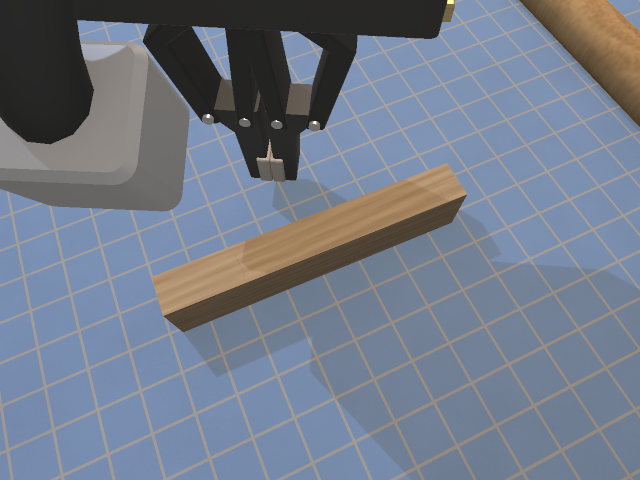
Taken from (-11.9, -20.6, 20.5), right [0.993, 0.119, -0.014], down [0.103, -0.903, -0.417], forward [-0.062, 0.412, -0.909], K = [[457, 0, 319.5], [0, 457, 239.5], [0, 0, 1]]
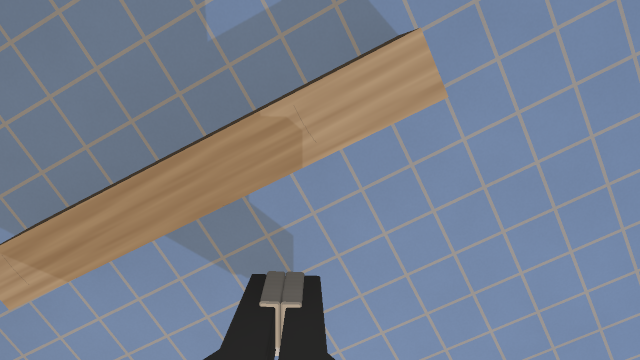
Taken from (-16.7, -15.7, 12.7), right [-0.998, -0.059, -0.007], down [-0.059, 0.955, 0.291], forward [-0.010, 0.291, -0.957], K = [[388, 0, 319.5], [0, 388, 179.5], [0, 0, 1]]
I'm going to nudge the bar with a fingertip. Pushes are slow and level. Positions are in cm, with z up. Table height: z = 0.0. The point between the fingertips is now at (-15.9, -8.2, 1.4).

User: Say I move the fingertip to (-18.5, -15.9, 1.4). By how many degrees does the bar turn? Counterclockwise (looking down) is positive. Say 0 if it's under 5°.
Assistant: 16

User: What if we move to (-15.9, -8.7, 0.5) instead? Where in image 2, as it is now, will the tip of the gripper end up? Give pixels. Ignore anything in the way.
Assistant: (290, 266)
